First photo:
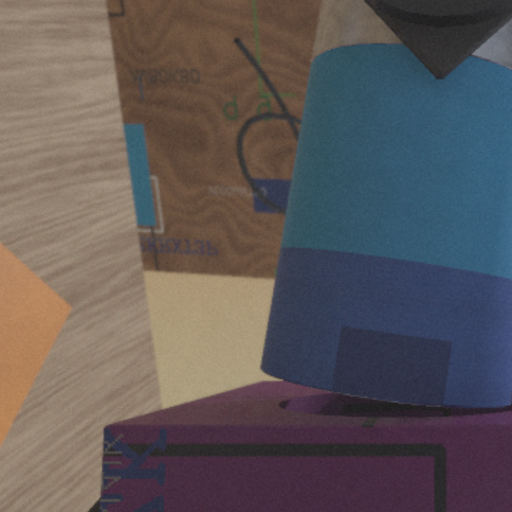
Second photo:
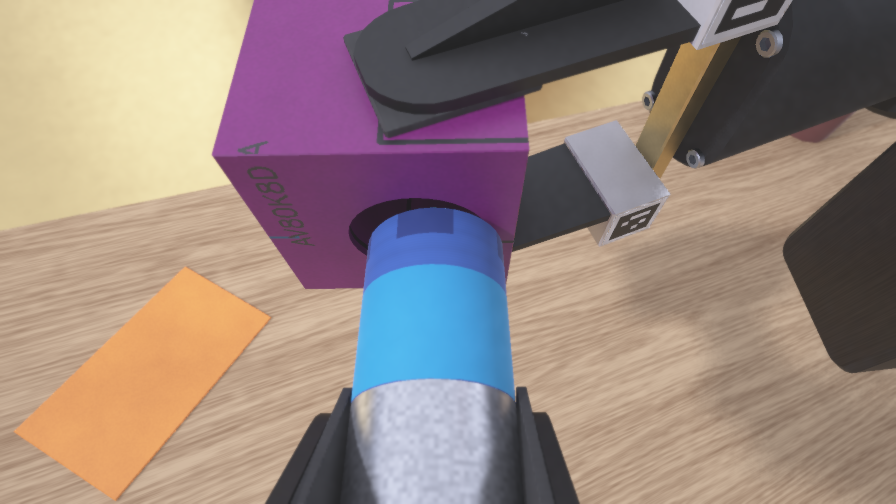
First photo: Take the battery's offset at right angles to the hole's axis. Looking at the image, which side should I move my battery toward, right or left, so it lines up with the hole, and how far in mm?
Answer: Right, 2.1 mm
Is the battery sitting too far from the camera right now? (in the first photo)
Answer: No
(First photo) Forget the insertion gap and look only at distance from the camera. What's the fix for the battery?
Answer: Move it away from the camera.
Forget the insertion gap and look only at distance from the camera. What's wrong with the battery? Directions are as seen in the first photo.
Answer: Too close to the camera.
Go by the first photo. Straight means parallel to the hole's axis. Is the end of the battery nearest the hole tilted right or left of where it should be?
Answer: left
